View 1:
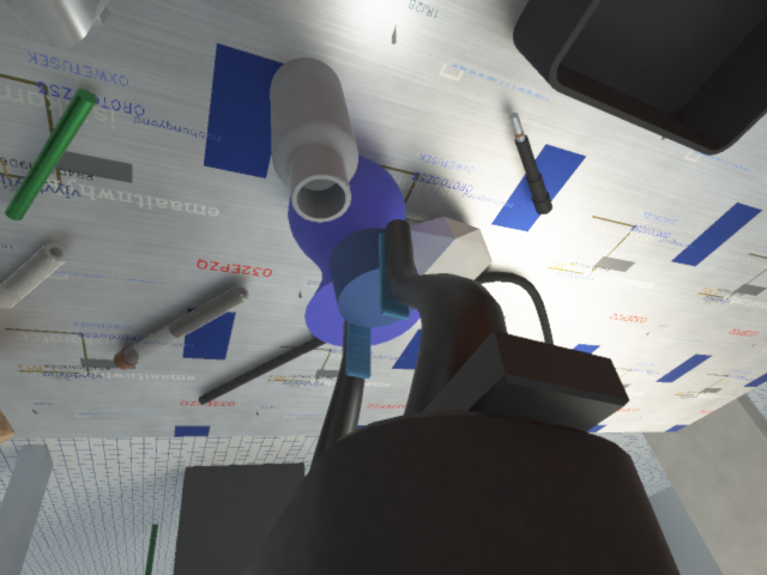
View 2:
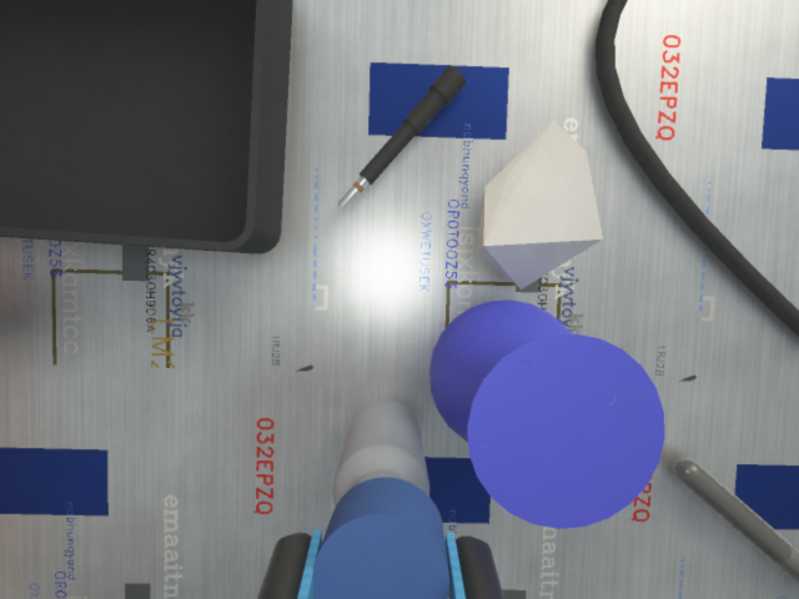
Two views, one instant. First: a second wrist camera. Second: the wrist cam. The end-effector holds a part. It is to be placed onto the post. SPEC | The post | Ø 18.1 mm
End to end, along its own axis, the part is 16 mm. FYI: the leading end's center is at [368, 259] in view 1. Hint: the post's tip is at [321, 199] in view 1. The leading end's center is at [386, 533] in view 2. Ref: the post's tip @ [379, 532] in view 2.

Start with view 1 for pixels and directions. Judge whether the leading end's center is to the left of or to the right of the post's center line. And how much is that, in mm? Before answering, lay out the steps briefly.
Leading end at [368, 259], post at [321, 199]
Gap along the axis ≈ 21.4 mm
Pushed straight on, it lands at [358, 211]
Its miss has a component of 34.3 px to the right
Scale that way ≈ 3.25 px/mm
Offset = 34.3 / 3.25 = 10.6 mm
Answer: 10.6 mm right

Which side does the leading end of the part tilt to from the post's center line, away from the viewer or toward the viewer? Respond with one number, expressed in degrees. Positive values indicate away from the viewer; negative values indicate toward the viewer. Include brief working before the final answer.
If it were straight, the part would be seen about 46° from end-on
It's seen about 45° from end-on
Its back end leans 46 - 45 = 1° toward the viewer, so its leading end points away from the viewer
Answer: 1

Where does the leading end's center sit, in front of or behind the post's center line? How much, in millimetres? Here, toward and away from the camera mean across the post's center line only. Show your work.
View 1: leading end at [368, 259], post at [321, 199]
View 2: leading end at [386, 533], post at [379, 532]
Let g be the gap along the axis, d the offset away from view 1's camera, and s the offset to the right in view 1
s ≈ 10.6 mm
In view 1 it looks 17.9 mm out along the axis: 0.61 g + 0.79 d - 0.05 s = 17.9
In view 2 it looks 0.0 mm out along the axis: 0.5 g - 0.38 d - 0.77 s = 0.0
Solving: g = 21.5 mm, d = 6.8 mm
Answer: 6.8 mm behind
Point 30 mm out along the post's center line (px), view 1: [331, 271]
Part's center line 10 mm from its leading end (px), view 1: [376, 284]
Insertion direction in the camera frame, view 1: [-0.17, -0.74, 0.65]
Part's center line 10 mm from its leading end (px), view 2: [382, 562]
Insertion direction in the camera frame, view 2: [-0.02, -0.06, 1.00]
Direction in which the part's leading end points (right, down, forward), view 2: [0.03, -0.02, 1.00]
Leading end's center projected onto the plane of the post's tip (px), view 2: [387, 484]

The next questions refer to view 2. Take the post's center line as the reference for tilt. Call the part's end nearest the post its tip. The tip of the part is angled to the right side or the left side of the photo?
It is angled to the right side.

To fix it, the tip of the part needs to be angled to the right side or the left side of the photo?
It needs to be angled to the left side.
